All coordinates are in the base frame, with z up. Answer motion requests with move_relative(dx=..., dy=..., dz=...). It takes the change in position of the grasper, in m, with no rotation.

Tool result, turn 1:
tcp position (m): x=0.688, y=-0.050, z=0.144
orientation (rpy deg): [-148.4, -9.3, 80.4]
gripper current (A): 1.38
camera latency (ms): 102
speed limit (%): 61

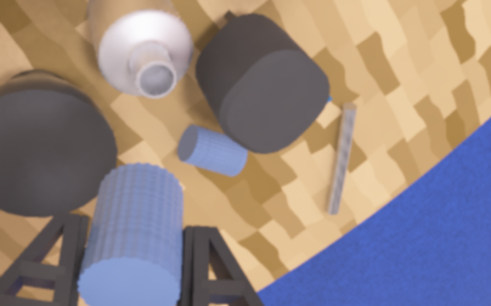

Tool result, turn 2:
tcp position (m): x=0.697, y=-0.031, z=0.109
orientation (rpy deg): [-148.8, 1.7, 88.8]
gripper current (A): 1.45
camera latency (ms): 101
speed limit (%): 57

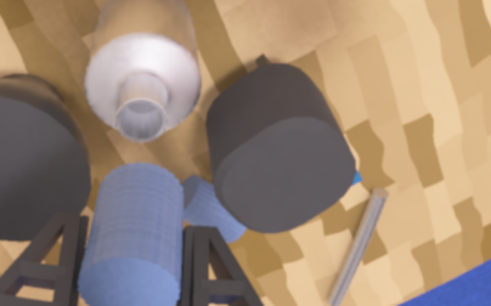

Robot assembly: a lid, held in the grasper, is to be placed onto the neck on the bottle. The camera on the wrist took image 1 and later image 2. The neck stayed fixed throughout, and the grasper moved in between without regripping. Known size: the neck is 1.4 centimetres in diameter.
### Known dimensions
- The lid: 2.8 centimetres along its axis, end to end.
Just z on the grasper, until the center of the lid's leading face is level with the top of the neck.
move_relative(dx=0.000, dy=0.000, dz=-0.032)
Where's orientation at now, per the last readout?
[-148.8, 1.7, 88.8]
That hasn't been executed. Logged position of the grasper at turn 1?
x=0.688, y=-0.050, z=0.144
